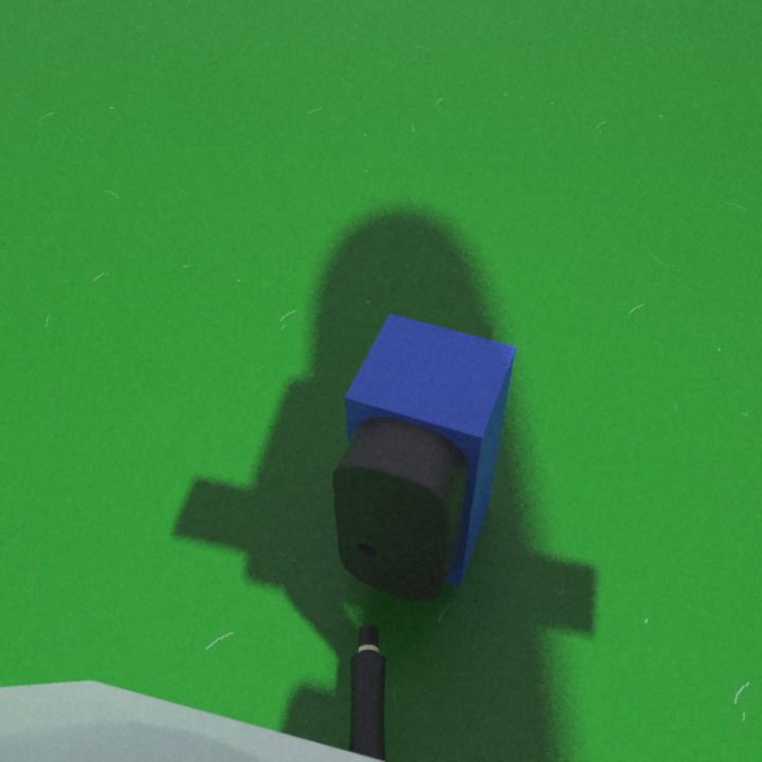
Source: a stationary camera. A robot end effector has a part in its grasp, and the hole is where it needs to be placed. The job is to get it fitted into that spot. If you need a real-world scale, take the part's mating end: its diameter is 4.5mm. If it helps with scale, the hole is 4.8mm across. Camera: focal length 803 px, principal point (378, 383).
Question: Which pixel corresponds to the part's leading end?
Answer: (368, 629)

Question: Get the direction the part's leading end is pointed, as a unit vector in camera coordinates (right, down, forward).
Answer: [0.01, -0.75, 0.67]

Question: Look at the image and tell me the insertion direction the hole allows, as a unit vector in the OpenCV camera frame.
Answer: [0.36, -0.71, 0.61]

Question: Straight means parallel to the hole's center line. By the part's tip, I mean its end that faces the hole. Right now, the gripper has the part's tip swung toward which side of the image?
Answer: Left

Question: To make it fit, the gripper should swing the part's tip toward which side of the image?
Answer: Right

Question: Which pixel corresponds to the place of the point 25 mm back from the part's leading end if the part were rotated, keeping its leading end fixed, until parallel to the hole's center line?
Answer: (326, 733)

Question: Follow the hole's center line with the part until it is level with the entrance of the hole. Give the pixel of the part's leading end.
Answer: (395, 563)

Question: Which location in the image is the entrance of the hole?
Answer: (367, 549)

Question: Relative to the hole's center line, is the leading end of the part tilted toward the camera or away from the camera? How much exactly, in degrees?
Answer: Away, 5 degrees

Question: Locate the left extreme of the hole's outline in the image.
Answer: (359, 546)

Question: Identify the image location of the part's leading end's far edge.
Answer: (367, 633)
